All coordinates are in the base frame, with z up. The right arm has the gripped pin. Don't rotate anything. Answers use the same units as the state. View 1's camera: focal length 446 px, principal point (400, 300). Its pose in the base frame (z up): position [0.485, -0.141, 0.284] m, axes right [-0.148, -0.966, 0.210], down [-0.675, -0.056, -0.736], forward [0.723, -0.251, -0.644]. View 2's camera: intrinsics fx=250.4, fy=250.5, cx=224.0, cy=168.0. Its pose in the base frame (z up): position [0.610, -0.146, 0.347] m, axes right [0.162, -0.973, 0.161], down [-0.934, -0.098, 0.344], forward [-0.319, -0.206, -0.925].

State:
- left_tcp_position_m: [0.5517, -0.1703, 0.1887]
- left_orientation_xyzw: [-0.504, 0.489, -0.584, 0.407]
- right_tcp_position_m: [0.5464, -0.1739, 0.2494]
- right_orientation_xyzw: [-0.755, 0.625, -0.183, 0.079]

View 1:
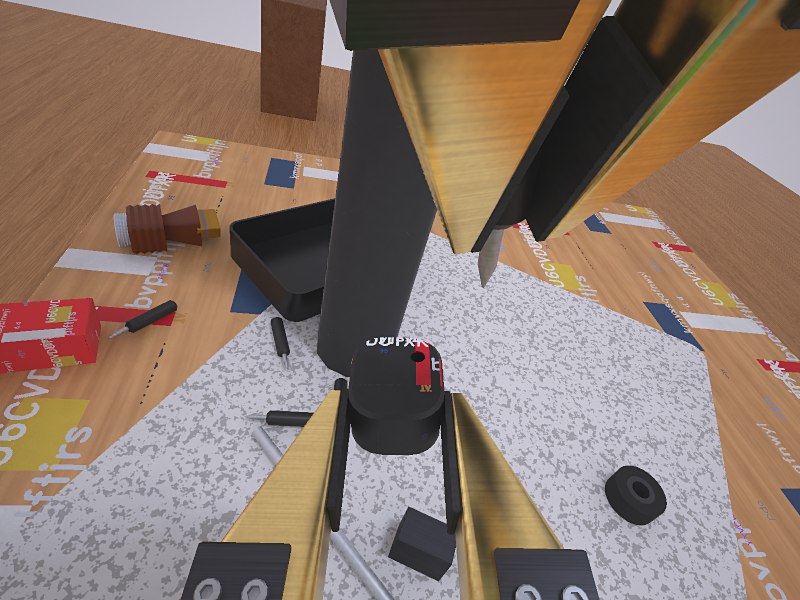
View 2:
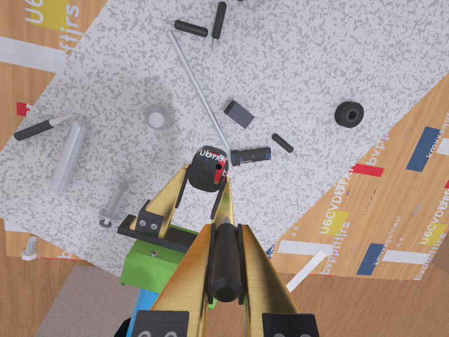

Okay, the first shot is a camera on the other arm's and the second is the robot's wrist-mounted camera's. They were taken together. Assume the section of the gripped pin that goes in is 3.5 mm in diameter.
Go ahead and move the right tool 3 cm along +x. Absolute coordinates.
[0.5764, -0.1739, 0.2494]
